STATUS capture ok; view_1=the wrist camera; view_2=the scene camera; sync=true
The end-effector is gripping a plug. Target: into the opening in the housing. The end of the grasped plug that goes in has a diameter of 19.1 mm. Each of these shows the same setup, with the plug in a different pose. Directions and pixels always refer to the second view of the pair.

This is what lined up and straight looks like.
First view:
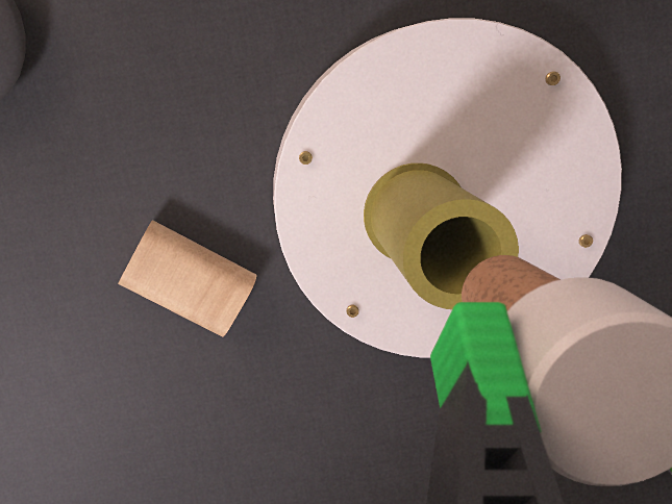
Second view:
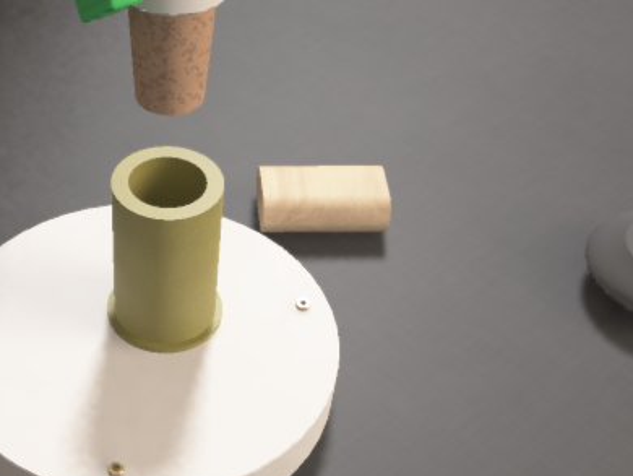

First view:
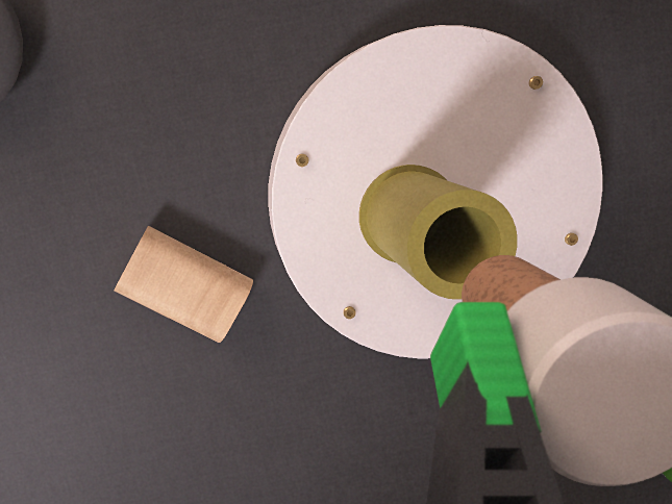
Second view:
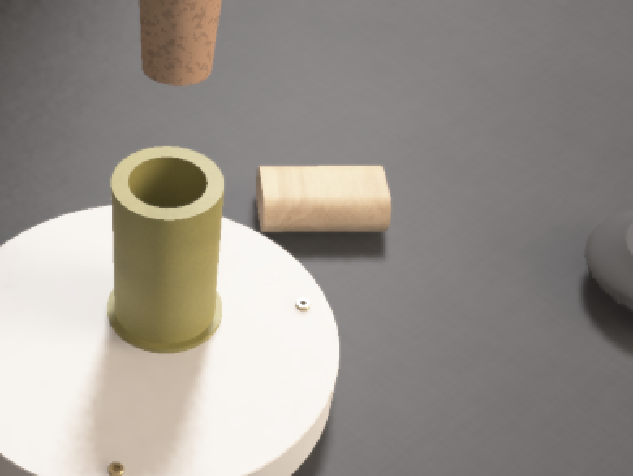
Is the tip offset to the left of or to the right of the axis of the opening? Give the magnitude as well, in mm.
right, 1.5 mm
